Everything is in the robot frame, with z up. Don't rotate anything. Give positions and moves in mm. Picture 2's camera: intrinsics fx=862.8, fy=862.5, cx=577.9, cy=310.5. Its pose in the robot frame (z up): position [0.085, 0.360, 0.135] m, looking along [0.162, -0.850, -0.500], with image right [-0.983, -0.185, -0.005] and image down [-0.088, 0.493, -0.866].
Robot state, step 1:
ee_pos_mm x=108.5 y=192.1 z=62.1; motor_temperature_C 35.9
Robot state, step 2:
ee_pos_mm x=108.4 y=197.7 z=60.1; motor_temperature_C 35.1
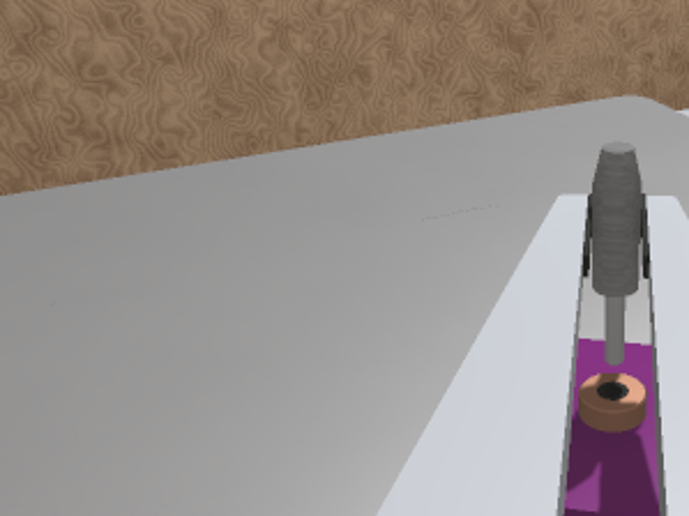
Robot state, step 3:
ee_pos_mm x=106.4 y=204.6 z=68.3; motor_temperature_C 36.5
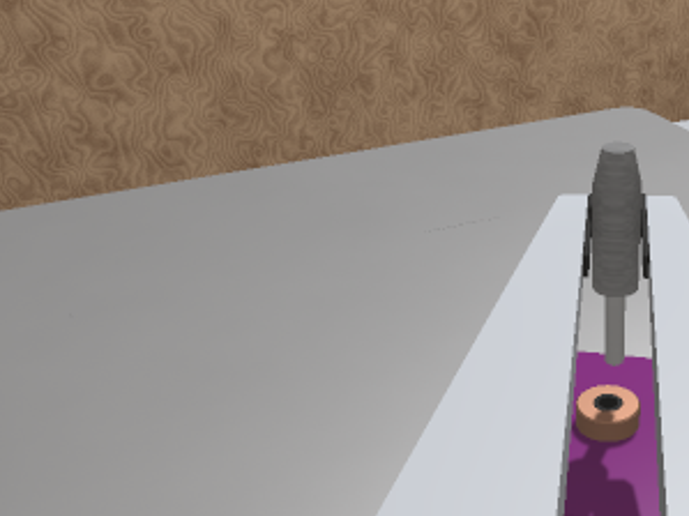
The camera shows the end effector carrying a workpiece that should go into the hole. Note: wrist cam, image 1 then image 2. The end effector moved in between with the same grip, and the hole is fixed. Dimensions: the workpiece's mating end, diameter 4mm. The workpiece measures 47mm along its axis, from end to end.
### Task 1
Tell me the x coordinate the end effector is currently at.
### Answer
106.4 mm
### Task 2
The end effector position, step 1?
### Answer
x=108.5 y=192.1 z=62.1
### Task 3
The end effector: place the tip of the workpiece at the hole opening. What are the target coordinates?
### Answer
x=107.4 y=205.6 z=58.4
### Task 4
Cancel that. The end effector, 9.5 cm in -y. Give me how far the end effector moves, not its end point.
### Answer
x=0.0 y=-95.0 z=0.0
